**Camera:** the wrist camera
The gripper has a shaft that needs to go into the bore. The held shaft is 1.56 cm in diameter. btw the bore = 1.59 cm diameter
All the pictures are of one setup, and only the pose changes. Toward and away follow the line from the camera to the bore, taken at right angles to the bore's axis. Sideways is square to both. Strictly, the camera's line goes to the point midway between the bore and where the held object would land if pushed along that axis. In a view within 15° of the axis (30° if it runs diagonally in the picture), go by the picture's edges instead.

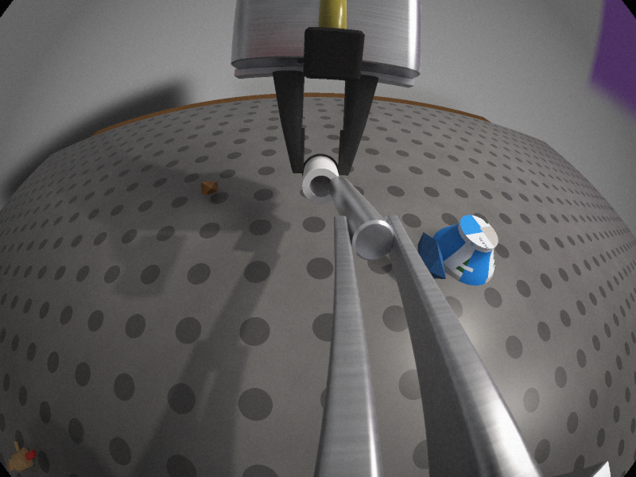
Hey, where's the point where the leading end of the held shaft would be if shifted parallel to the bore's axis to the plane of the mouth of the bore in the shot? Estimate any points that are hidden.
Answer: (338, 186)
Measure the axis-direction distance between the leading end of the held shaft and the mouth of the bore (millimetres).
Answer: 1.3

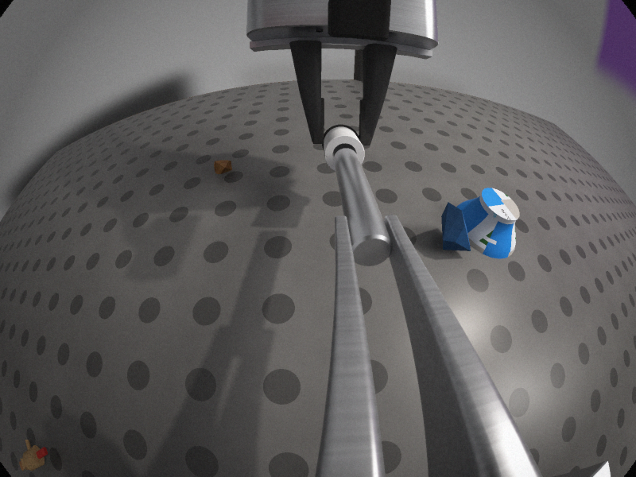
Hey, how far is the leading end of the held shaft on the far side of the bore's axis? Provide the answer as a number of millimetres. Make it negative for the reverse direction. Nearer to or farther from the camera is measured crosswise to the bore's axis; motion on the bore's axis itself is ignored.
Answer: +1.6
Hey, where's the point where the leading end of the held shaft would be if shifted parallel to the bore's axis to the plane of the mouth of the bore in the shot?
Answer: (344, 157)
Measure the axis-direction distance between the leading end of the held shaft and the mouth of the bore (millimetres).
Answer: 3.7

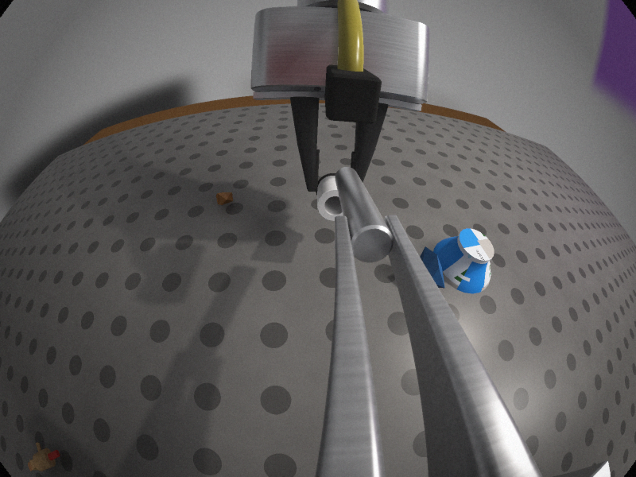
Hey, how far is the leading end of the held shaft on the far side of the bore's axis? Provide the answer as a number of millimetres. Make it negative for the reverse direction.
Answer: -24.3
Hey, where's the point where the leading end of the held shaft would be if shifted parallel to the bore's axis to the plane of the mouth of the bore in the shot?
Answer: (344, 173)
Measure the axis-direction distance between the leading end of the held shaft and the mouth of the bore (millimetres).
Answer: 10.0

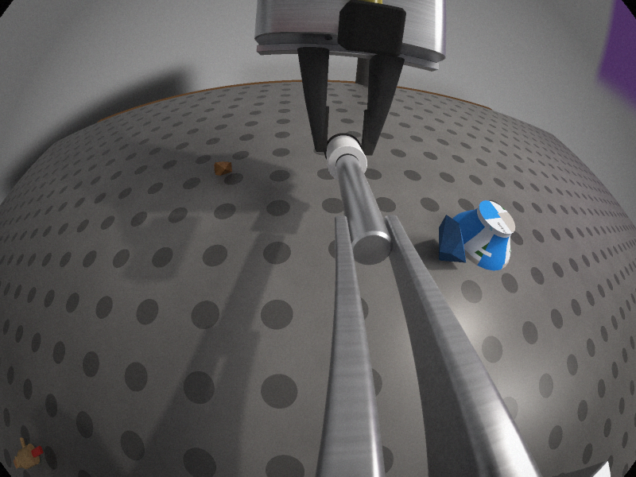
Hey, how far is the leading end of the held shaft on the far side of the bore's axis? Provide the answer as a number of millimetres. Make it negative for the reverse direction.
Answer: 0.0
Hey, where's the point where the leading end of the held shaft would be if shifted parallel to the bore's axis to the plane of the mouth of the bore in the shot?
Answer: (347, 164)
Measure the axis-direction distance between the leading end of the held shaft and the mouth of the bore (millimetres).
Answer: 2.0

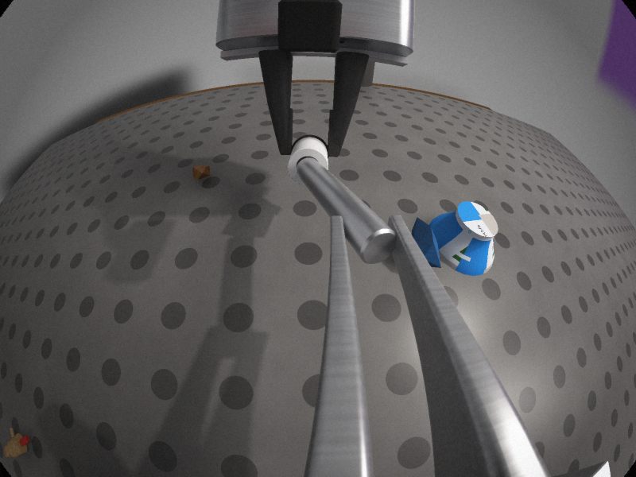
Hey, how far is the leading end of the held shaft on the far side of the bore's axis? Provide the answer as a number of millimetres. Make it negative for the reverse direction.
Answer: -0.1
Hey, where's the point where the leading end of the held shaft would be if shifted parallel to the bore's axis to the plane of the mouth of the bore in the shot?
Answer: (307, 167)
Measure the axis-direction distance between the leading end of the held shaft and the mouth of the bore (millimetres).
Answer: 2.5

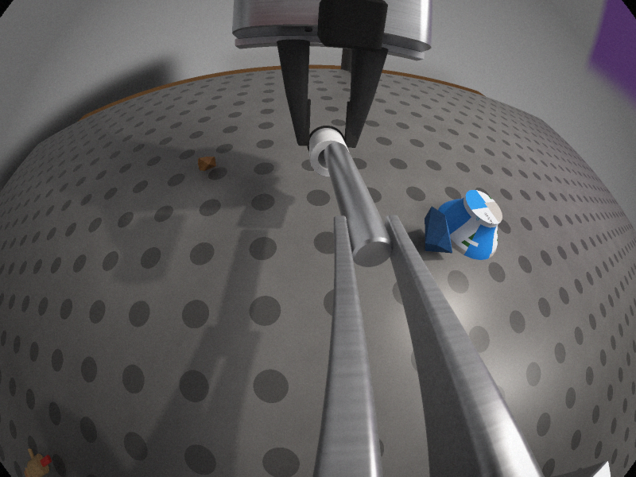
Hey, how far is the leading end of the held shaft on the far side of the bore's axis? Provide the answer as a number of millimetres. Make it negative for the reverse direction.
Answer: -4.3
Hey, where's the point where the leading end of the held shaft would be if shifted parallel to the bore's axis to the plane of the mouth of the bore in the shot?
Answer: (335, 151)
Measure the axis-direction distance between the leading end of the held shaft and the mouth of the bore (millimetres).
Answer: 2.8

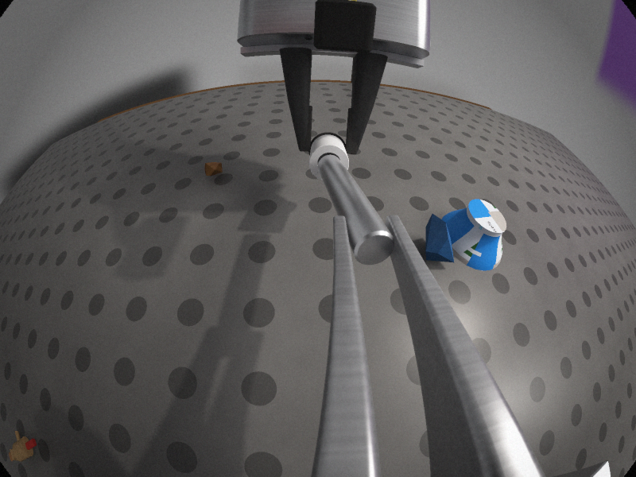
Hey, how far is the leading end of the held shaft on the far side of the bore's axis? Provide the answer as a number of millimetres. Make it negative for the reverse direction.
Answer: 0.0
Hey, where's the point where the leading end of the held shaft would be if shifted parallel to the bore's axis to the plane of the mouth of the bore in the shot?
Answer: (329, 163)
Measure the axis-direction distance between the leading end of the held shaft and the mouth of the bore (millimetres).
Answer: 3.4

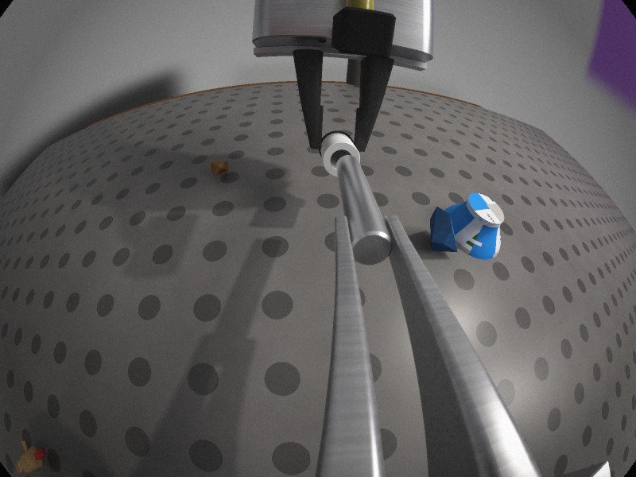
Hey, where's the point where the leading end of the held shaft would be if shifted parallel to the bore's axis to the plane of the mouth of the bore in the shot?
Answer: (345, 160)
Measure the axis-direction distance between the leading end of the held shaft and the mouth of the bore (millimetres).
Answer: 12.1
